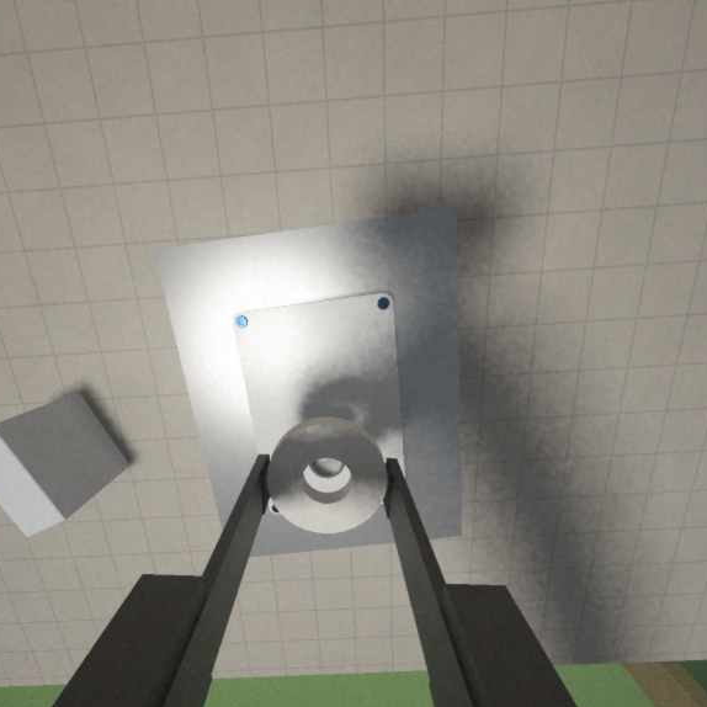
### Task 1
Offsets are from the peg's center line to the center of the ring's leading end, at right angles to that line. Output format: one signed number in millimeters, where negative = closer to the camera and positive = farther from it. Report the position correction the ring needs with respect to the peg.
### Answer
4
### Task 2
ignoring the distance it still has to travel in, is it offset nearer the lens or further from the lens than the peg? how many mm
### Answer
nearer the lens, 4 mm
